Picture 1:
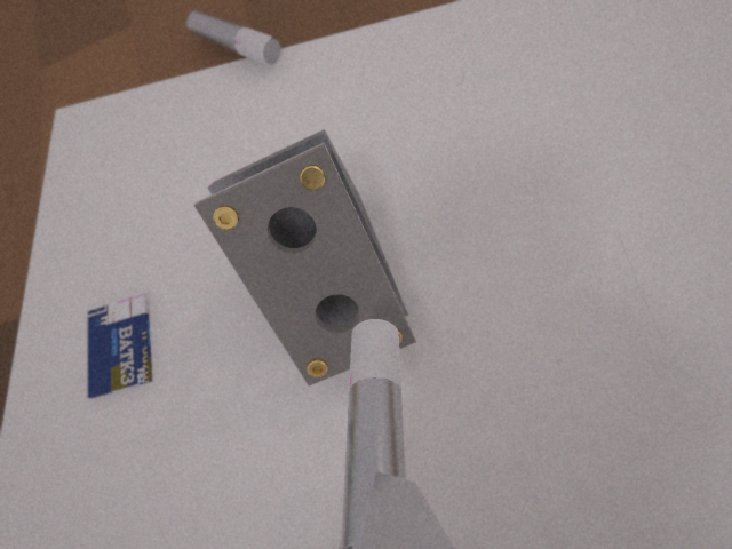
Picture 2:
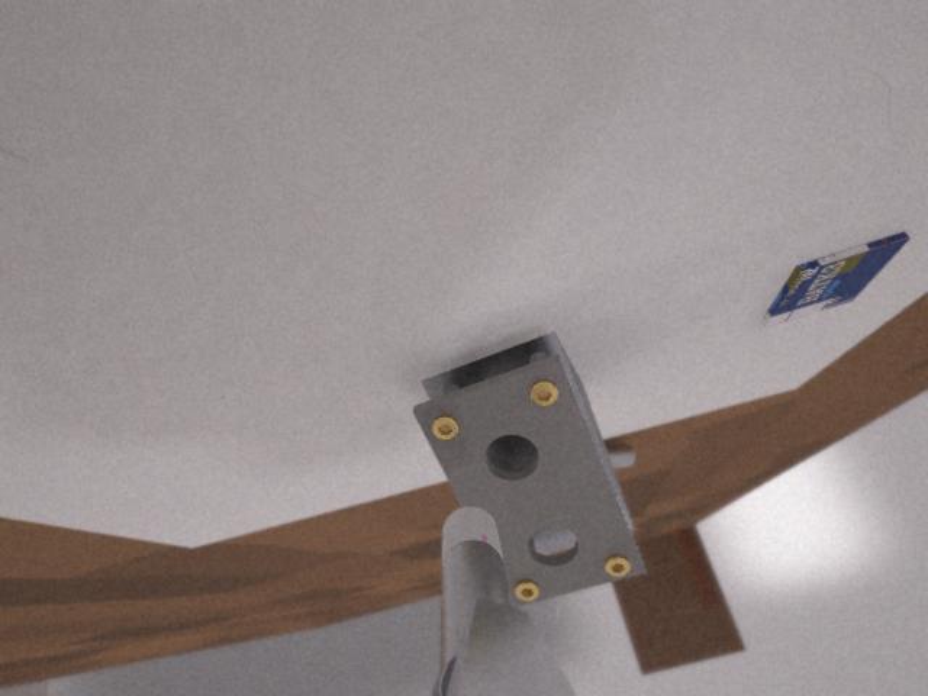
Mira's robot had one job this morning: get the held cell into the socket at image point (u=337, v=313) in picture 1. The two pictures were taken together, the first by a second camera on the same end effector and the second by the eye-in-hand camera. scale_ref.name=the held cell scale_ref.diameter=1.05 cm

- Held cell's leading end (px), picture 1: (375, 333)
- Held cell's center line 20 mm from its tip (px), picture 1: (375, 413)
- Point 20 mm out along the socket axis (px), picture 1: (339, 358)
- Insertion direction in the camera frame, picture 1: [-0.08, -0.42, 0.90]
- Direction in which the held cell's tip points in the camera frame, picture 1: [0.02, -0.66, 0.75]
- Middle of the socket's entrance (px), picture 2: (512, 458)
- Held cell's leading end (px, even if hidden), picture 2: (469, 531)
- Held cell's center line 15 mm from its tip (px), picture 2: (473, 569)
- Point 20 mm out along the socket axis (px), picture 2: (512, 517)
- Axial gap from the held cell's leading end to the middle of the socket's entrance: 18.4 mm
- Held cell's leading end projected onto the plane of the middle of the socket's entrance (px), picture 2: (474, 476)
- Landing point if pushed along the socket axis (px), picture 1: (368, 295)
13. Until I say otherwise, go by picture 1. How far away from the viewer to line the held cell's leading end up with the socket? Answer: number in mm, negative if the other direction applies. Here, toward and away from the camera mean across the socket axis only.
+4.5
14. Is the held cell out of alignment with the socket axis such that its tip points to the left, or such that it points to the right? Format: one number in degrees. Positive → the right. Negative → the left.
+7
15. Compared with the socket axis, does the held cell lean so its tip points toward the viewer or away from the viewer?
Toward
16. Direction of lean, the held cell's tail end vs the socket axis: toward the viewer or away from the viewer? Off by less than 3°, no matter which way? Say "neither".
Away
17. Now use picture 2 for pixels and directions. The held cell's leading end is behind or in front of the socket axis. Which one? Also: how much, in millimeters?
5.3 mm behind
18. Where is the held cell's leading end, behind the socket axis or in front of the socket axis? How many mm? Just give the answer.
5.3 mm behind
